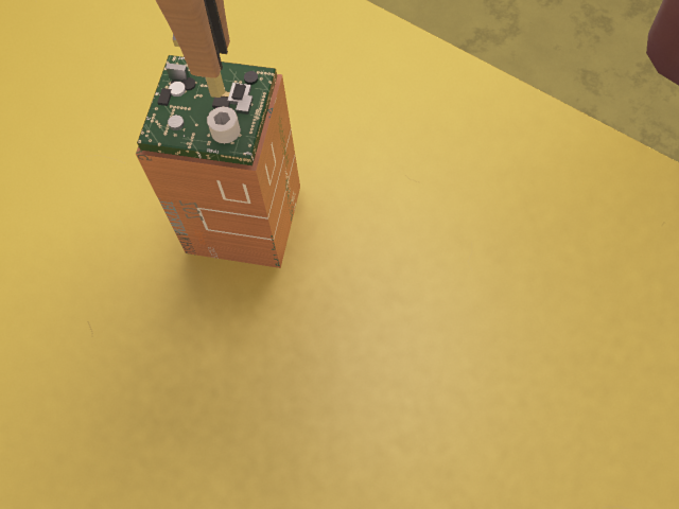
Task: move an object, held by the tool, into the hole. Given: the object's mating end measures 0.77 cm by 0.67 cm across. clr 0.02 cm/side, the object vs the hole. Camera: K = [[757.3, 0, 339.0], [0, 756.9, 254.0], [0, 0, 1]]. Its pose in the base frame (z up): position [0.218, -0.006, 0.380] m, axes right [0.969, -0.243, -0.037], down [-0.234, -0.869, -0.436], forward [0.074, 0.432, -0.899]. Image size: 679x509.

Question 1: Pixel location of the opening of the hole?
(221, 118)
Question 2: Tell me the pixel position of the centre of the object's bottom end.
(217, 91)
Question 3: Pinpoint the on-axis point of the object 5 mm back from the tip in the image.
(215, 84)
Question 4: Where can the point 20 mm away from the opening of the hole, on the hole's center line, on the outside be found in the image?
(213, 91)
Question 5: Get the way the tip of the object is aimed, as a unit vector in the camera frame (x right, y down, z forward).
[0.04, 0.45, 0.89]
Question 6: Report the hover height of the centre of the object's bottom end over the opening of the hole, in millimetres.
19.9
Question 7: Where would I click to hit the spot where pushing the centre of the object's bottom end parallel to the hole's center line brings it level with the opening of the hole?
(225, 118)
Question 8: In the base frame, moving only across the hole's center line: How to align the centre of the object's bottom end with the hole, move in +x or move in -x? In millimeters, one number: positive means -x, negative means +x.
1.4
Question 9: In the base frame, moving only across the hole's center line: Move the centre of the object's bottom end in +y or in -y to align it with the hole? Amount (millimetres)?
0.7 mm +y
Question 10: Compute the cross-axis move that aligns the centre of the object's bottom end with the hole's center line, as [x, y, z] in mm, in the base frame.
[-1.4, 0.7, 0.0]
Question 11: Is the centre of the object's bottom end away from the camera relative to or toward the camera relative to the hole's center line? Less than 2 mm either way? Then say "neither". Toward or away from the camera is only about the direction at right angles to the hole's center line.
neither
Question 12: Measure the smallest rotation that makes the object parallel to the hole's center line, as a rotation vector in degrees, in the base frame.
[1, 0, 0]
